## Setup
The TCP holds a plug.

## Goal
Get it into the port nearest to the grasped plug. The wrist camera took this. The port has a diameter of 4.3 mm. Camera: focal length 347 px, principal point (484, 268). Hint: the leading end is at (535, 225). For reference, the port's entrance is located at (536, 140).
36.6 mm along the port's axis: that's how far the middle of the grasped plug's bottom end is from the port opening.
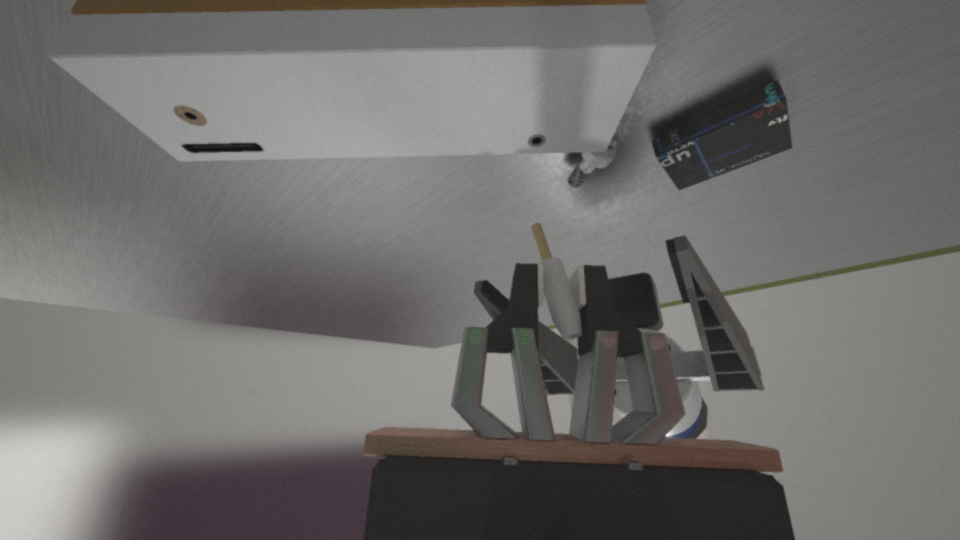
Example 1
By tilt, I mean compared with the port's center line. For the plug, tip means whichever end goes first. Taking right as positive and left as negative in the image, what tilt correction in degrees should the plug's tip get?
11°
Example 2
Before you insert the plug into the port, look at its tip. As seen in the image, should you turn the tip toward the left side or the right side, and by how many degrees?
The right side, 11 degrees
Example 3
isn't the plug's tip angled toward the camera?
no
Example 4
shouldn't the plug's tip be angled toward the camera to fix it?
yes
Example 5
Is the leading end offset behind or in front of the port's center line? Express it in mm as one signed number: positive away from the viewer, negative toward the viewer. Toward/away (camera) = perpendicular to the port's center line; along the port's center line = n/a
+5.2
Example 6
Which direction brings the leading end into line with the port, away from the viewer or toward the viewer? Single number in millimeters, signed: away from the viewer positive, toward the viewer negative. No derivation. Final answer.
-5.2
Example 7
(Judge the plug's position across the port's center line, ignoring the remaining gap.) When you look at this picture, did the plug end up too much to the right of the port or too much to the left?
left
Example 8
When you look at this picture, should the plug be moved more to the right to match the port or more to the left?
right
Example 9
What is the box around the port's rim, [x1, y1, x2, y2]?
[531, 137, 541, 144]
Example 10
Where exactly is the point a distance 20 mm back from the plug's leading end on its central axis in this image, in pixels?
(550, 268)
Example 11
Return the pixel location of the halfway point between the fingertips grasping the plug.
(556, 271)
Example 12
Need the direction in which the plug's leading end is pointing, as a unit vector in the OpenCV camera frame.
[-0.20, -0.87, 0.46]
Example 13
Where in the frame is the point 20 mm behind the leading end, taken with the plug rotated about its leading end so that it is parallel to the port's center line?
(540, 272)
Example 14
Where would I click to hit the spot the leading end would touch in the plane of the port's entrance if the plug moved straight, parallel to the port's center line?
(528, 150)
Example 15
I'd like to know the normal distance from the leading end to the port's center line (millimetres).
6.3
